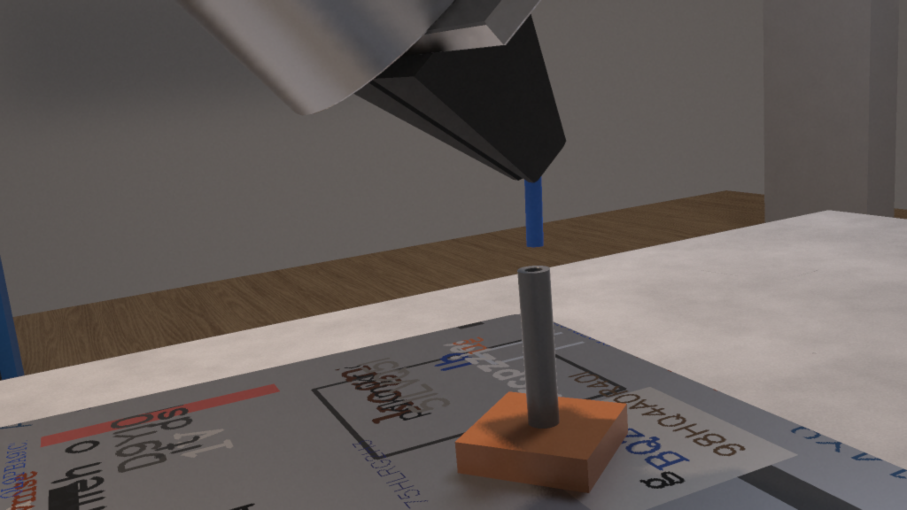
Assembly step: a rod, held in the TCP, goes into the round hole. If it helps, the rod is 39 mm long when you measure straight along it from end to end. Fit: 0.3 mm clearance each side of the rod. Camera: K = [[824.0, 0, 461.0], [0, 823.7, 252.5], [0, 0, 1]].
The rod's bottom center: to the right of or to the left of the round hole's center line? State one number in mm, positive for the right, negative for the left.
1

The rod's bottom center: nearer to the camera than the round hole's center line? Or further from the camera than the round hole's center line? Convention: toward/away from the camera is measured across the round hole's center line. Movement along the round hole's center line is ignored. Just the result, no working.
nearer

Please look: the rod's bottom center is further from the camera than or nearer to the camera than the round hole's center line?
nearer

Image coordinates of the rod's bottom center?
(535, 245)

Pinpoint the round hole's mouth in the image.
(533, 269)

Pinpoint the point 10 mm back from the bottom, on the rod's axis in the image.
(533, 210)

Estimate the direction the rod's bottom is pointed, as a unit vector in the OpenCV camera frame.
[0.04, 0.99, 0.16]

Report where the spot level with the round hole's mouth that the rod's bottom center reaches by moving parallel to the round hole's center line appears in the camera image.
(537, 279)
